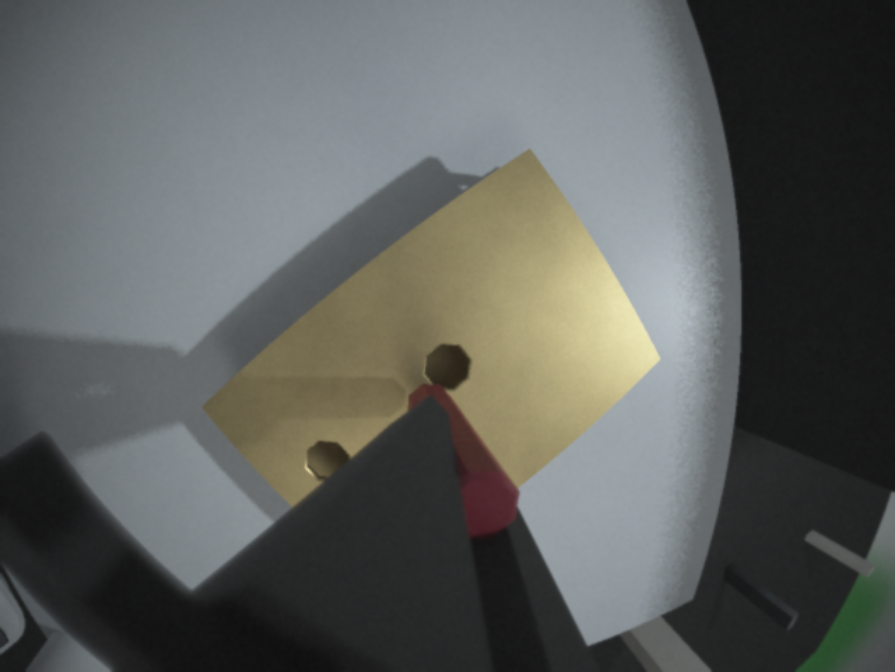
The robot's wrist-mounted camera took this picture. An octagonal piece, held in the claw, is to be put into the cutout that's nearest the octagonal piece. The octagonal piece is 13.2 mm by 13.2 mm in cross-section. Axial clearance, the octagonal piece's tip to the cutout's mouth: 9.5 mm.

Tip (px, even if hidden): x=429, y=404
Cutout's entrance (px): x=447, y=367
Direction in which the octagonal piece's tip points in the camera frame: [-0.18, -0.12, 0.98]
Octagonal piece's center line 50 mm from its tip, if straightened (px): x=464, y=477
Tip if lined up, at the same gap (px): x=453, y=373

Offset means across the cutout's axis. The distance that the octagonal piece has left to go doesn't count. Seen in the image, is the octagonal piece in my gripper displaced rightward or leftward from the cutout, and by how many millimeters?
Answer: Leftward, 7.5 mm

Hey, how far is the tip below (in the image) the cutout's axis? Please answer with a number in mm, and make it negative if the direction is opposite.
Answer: 9.4
